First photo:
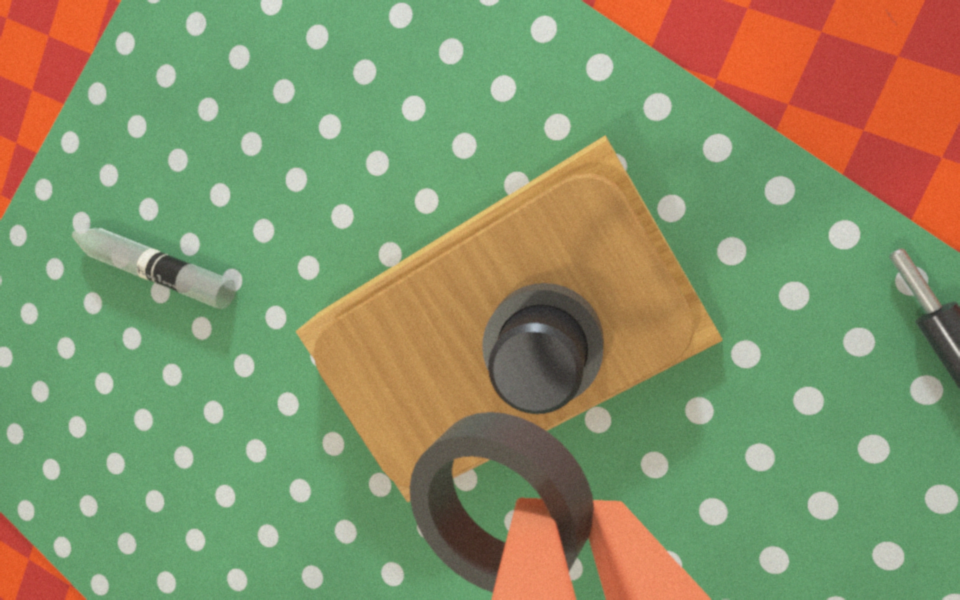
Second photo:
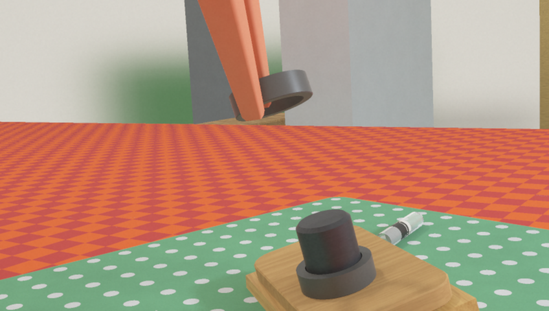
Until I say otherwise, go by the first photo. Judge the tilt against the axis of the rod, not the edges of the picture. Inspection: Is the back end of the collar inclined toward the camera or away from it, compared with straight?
The back end is inclined 13° away from the camera.
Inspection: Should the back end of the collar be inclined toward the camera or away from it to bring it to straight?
The back end should be inclined 13° toward the camera.
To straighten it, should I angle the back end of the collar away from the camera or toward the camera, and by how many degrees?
Toward the camera, 13 degrees
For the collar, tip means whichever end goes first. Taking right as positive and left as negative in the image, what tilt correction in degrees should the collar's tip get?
-14°
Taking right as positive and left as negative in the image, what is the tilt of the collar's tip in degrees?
14°
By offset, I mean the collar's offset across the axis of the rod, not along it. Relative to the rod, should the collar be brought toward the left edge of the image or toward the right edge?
It should be brought toward the left edge.
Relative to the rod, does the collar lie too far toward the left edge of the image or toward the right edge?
It lies too far toward the right edge.
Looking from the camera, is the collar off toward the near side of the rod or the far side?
Far side
